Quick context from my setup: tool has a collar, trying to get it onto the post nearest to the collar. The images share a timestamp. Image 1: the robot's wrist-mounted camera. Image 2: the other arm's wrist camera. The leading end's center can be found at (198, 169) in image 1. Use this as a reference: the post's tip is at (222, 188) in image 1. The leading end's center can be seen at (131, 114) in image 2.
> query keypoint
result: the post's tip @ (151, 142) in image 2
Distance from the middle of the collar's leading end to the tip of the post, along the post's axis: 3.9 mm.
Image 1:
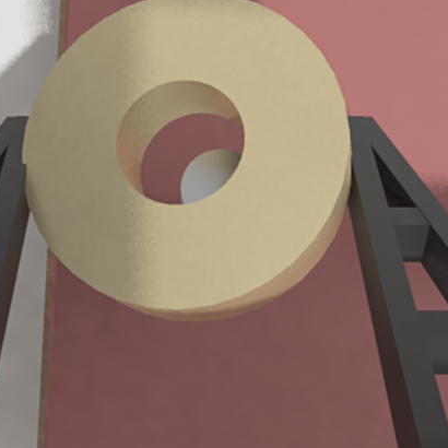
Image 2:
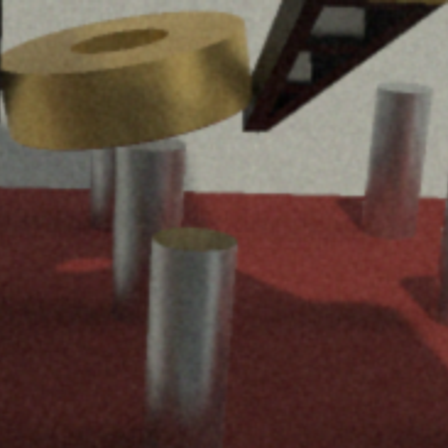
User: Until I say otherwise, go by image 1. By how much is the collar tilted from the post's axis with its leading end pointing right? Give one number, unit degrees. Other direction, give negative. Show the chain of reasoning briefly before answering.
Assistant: Leading end at (198, 169)
10 mm back along its center line: (181, 143)
If it were straight, that would be at (198, 142)
The difference has a component of 17.5 px left
At about 8.75 px/mm, that's 17.5 / 8.75 = 2.0 mm
Its rear end leans asin(2.0 / 10) = 12° that way, so its leading end points right
Final answer: +12

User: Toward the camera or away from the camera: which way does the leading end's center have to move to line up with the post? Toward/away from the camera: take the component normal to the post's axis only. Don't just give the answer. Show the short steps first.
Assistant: Image 1: leading end at (198, 169), post at (222, 188)
Image 2: leading end at (131, 114), post at (151, 142)
Let g be the gap along the axis, d the offset away from image 1's camera, and s the offset to the right in image 1
s ≈ -3.2 mm
In image 1 it looks 2.0 mm out along the axis: 0.29 g + 0.96 d + 0.05 s = 2.0
In image 2 it looks 4.0 mm out along the axis: 0.98 g + 0.21 d + 0.01 s = 4.0
Solving: g = 3.9 mm, d = 1.1 mm
Final answer: toward

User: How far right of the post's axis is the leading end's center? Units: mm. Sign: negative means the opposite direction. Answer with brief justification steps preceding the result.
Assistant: Leading end at (198, 169), post at (222, 188)
Gap along the axis ≈ 3.9 mm
Pushed straight on, it lands at (197, 178)
Its miss has a component of 25.0 px left
Scale that way ≈ 7.76 px/mm
Offset = 25.0 / 7.76 = 3.2 mm
Final answer: -3.2
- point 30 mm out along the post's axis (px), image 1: (233, 98)
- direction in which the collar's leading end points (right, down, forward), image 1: [0.20, 0.32, 0.93]
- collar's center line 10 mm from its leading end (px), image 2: (120, 47)
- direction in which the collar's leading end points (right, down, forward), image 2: [0.15, 0.86, 0.50]
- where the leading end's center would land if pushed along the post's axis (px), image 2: (130, 140)

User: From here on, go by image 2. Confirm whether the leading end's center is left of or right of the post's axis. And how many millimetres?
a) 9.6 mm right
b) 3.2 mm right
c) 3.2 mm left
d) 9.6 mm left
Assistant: c

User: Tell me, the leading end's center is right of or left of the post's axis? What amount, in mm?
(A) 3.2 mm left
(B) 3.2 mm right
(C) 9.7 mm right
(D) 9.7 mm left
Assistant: A
